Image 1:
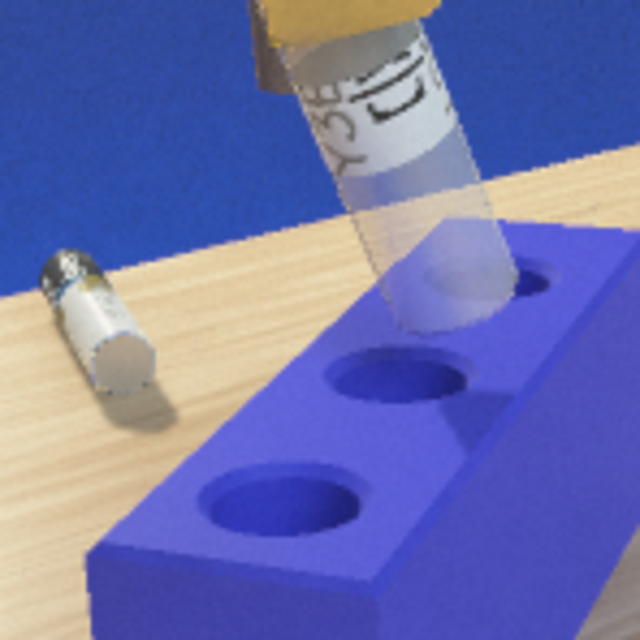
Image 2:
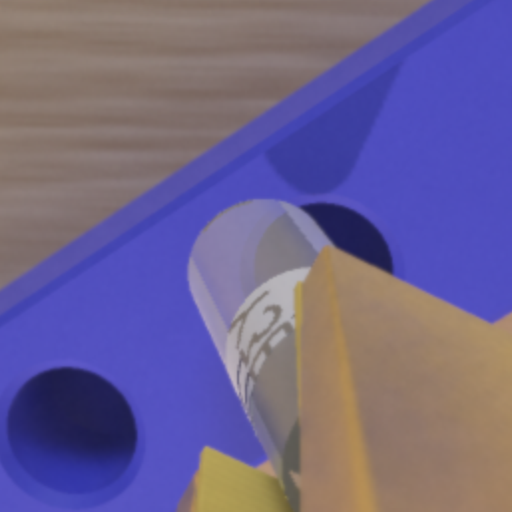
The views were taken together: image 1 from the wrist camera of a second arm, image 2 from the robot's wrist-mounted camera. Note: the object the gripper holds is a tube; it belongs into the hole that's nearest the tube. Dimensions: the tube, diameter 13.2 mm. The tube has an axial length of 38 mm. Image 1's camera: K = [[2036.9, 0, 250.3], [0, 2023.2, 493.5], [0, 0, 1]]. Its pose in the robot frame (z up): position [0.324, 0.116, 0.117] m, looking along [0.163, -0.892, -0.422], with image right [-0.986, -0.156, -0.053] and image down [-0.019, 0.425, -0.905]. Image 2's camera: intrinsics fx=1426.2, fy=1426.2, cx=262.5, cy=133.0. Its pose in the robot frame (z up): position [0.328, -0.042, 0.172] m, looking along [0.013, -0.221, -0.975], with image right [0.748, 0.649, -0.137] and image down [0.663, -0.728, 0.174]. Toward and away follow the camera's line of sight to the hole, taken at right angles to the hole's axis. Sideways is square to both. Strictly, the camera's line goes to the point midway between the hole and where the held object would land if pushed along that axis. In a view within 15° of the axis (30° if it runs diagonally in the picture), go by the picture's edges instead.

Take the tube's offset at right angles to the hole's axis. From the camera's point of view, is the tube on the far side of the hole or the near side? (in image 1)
The far side

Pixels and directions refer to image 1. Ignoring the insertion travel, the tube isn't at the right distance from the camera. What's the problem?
It's too far from the camera.

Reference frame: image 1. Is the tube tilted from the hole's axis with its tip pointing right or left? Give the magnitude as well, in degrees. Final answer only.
right, 19°

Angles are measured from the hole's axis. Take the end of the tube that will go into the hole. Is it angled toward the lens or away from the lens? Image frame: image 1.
Away from the lens

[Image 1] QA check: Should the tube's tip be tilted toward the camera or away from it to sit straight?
The tip should be tilted 8° toward the camera.
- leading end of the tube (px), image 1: (458, 303)
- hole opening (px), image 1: (400, 373)
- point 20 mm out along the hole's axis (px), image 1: (396, 186)
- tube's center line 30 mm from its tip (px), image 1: (351, 41)
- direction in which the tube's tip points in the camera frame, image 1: [0.39, 0.78, 0.49]
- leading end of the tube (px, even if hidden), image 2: (256, 263)
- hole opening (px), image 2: (322, 274)
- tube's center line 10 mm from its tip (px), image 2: (281, 303)
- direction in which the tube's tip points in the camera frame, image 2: [-0.21, -0.25, 0.94]
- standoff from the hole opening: 7.2 mm
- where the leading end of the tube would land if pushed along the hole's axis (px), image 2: (267, 244)
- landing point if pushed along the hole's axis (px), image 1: (458, 368)

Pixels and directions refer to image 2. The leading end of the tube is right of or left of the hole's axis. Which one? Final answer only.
left

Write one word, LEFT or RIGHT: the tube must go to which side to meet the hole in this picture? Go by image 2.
RIGHT
